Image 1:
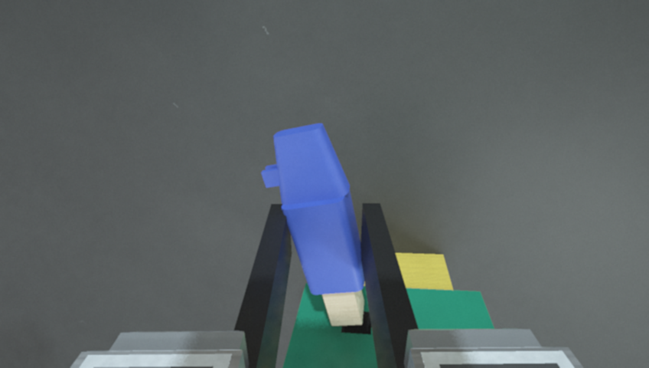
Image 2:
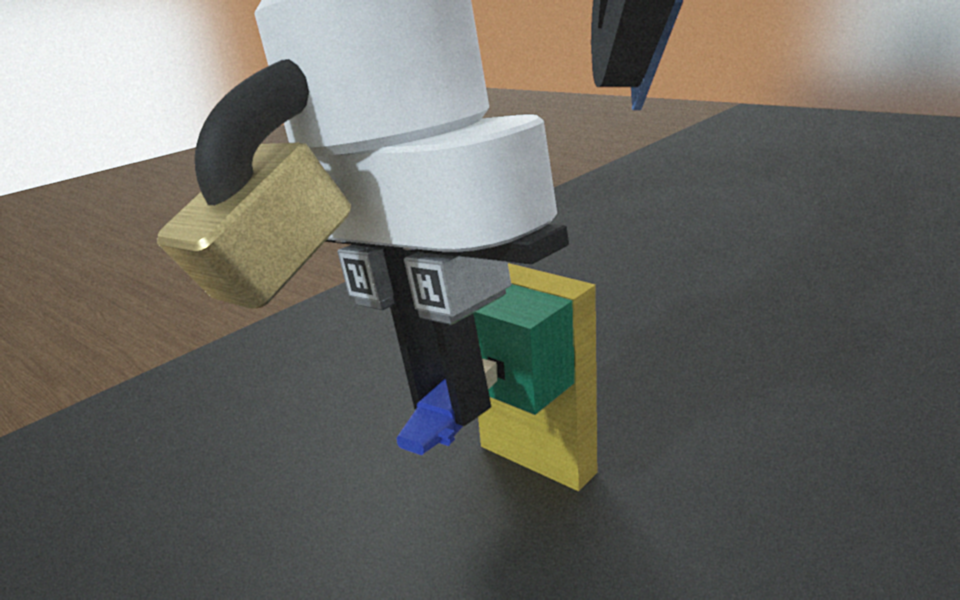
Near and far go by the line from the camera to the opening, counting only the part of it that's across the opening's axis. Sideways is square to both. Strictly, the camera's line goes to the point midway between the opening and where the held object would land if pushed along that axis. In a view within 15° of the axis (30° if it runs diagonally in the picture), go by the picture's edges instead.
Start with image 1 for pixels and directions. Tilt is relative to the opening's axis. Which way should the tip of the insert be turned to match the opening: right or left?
Left
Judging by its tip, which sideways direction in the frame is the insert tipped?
Right
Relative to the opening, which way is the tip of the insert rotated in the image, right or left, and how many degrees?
Right, 10 degrees
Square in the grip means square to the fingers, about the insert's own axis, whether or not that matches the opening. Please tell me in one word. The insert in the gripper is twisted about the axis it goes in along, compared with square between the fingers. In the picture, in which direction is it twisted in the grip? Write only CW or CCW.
CW
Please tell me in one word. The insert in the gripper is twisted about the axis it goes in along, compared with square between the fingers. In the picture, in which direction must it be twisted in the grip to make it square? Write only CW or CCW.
CCW
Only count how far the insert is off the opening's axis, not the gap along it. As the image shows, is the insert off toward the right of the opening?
No
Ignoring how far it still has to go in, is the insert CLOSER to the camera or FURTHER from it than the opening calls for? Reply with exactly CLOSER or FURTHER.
CLOSER
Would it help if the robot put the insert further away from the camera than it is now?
Yes
